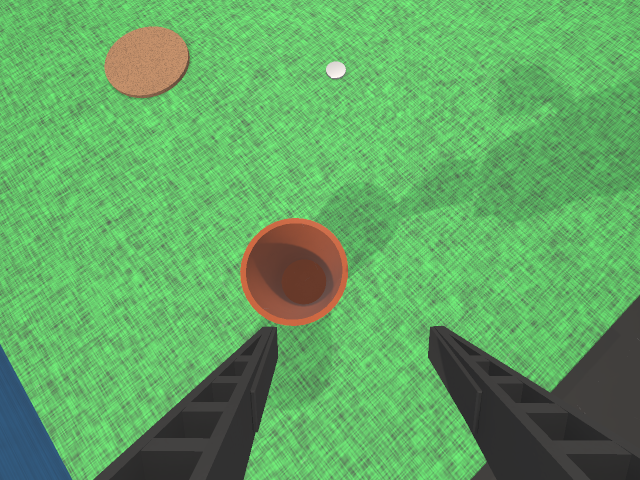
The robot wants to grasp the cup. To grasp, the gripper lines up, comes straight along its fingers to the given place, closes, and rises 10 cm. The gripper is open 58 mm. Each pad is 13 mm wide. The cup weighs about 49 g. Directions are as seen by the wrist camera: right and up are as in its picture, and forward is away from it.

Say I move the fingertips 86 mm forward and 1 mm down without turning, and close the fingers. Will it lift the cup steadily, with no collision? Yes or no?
No

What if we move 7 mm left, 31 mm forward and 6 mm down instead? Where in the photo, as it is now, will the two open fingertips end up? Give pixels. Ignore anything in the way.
(272, 331) and (389, 331)

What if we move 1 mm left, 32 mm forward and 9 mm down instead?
(285, 337) and (401, 337)
